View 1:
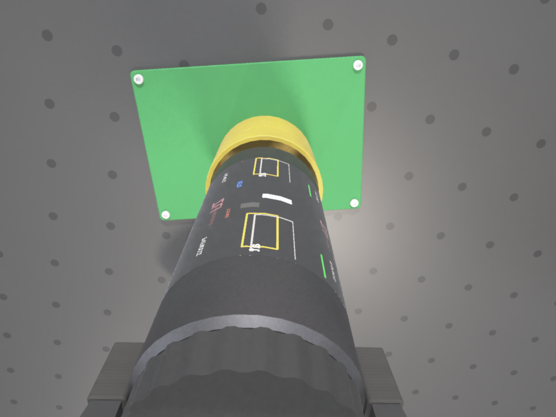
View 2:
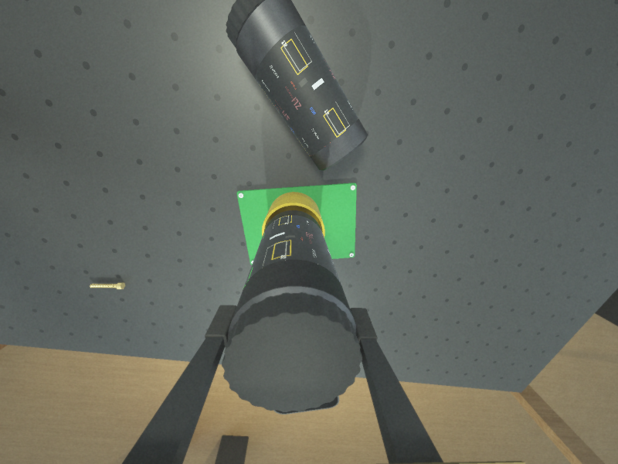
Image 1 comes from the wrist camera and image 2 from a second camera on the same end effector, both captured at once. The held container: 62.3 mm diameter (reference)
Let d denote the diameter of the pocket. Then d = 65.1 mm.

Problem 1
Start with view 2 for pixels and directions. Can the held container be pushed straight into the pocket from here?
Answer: Yes. It's lined up and straight, so push it straight in.
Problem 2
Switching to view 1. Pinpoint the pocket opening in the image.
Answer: [264, 193]
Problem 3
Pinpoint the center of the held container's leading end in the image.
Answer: [264, 198]
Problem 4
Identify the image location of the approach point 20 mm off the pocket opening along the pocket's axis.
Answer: [264, 207]
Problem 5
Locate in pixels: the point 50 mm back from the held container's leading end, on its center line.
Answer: [260, 244]
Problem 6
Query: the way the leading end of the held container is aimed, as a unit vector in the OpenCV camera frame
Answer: [0.00, -0.44, 0.90]
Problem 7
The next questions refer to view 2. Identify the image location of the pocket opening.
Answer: [293, 233]
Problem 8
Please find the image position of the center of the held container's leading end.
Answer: [293, 237]
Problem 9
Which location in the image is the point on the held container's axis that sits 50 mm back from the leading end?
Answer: [293, 260]
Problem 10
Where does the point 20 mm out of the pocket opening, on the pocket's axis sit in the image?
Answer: [293, 241]
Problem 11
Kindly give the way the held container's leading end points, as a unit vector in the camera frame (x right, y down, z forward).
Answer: [-0.07, -0.35, 0.93]
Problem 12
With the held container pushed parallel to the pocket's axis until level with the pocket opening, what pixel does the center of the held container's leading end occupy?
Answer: [293, 234]
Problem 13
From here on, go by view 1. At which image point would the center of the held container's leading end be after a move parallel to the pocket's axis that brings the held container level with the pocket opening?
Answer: [264, 192]
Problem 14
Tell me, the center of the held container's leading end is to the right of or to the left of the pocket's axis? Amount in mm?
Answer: 0.0 mm
